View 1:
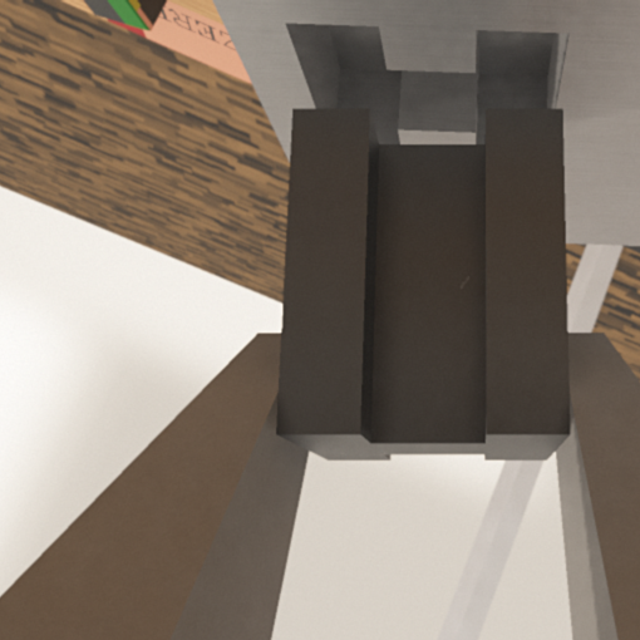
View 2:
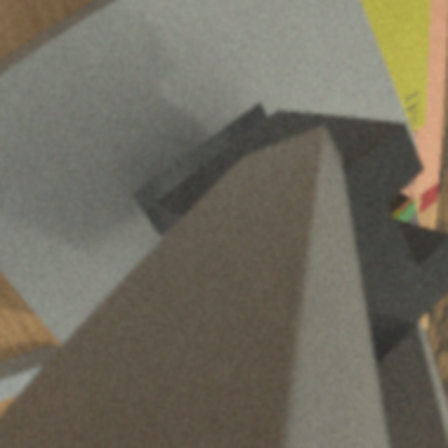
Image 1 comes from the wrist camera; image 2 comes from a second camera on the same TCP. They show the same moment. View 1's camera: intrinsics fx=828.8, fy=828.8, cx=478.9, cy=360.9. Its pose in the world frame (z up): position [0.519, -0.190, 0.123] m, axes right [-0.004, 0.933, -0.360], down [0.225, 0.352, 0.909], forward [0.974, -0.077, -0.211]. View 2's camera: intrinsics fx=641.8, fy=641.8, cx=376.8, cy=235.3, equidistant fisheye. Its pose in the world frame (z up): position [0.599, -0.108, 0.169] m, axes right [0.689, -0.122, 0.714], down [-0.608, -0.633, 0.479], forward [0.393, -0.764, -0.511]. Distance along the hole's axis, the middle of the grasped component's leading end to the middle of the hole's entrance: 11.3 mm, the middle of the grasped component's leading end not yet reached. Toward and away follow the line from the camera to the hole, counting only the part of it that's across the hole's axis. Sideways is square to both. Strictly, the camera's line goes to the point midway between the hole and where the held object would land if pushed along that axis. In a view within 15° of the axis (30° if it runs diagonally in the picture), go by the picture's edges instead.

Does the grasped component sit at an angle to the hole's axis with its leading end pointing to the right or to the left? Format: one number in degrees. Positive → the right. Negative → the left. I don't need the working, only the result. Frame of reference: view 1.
-2
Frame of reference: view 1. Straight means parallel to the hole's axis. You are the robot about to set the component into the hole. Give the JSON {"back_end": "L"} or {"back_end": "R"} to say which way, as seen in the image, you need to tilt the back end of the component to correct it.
{"back_end": "L"}
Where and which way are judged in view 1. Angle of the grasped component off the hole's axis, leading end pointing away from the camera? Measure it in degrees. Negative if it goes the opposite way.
-1
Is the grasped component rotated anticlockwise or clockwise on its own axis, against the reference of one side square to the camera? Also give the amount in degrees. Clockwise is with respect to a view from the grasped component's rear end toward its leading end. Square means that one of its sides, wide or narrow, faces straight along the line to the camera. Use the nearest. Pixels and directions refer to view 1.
Anticlockwise, 3 degrees
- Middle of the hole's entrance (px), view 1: [434, 103]
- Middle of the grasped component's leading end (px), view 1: [434, 167]
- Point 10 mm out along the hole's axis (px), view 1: [431, 159]
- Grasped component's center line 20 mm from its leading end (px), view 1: [433, 287]
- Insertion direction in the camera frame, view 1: [0.04, -0.97, 0.22]
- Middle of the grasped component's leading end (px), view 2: [255, 217]
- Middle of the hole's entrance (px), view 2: [235, 209]
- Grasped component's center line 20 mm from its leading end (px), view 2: [300, 235]
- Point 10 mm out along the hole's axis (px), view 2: [253, 218]
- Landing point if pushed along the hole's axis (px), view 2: [233, 207]
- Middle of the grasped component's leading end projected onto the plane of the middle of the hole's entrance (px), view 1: [438, 103]
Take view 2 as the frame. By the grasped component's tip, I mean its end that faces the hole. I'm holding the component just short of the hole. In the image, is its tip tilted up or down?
Down
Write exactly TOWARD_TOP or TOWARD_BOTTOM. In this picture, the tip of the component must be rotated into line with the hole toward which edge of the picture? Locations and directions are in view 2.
TOWARD_TOP
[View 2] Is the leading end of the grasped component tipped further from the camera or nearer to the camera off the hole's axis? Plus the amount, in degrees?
Further, 1 degree
